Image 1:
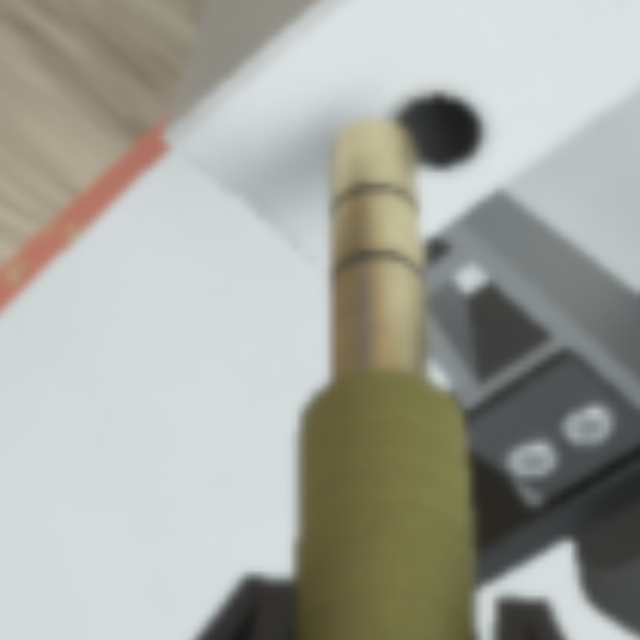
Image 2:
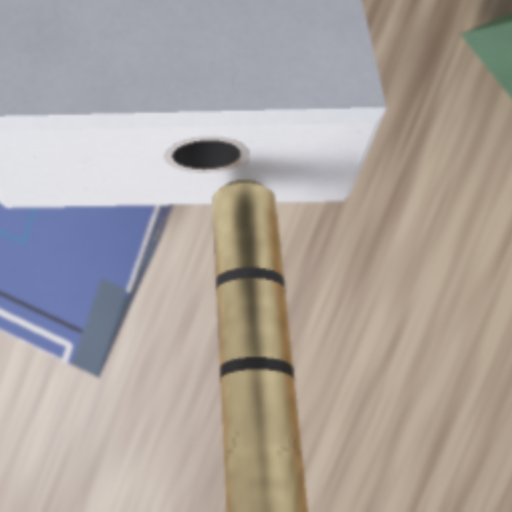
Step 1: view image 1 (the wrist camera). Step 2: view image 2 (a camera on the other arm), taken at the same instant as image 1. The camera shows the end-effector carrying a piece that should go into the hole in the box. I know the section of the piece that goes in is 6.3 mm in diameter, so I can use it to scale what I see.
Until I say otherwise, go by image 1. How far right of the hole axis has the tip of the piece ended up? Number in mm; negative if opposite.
-4.8
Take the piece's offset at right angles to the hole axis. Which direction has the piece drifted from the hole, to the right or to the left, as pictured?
It has drifted to the left.
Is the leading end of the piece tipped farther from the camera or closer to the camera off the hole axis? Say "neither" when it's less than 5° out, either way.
neither
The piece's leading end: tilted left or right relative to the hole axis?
Left
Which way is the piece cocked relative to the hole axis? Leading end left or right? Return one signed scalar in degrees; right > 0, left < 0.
-4
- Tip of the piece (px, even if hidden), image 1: (373, 148)
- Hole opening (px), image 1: (439, 131)
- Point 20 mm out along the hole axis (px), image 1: (430, 292)
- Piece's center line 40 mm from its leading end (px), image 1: (383, 557)
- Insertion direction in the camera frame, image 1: [0.07, -0.74, 0.67]
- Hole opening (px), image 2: (206, 154)
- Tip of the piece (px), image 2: (242, 189)
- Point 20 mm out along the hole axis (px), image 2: (224, 379)
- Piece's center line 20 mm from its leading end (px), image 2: (259, 414)
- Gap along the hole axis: 2.3 mm
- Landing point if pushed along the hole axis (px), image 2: (240, 167)
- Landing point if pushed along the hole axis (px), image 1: (374, 131)
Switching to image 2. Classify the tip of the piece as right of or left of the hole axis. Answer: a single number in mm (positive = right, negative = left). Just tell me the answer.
3.3
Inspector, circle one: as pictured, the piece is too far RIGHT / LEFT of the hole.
Right
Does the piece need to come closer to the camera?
Yes.
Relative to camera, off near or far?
Far
